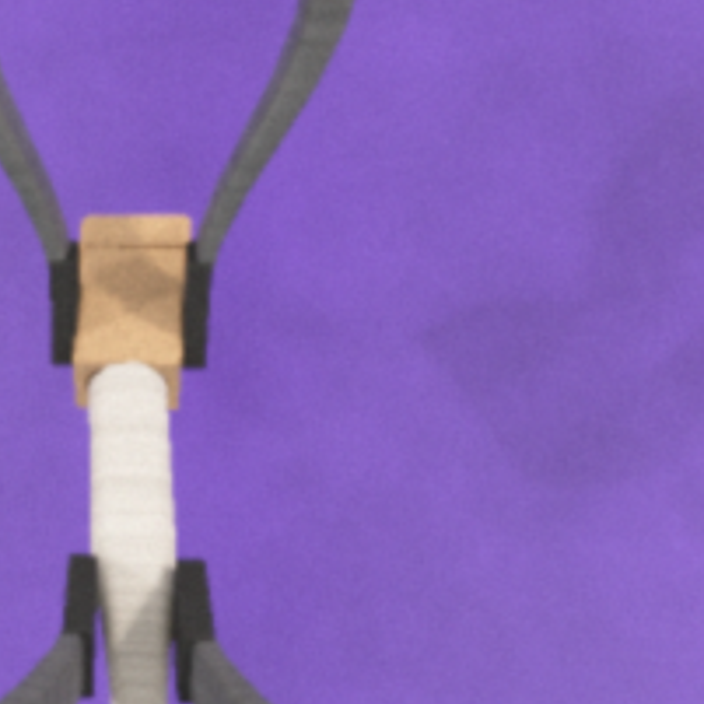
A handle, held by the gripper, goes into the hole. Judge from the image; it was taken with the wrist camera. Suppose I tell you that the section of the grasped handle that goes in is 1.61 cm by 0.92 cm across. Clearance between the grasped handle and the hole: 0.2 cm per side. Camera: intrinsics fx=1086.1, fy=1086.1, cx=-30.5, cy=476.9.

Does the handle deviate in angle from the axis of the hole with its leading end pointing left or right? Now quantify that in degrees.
5° left

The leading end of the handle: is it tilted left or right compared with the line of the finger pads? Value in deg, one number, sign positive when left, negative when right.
3

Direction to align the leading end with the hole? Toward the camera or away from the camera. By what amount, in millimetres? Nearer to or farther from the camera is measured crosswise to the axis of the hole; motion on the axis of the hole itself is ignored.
13.9 mm away

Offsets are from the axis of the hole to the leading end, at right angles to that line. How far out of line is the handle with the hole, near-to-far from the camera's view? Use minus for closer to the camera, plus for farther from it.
-13.9 mm

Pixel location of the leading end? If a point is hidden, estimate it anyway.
(126, 371)

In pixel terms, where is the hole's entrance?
(126, 386)

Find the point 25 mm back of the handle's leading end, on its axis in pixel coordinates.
(130, 466)

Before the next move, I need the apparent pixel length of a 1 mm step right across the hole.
4.4

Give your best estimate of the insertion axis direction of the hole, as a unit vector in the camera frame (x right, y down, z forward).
[0.13, -0.83, 0.54]

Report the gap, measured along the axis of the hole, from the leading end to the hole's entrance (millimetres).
6.9

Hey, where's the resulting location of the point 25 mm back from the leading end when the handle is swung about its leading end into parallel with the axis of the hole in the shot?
(120, 466)

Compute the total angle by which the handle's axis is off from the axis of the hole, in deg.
5
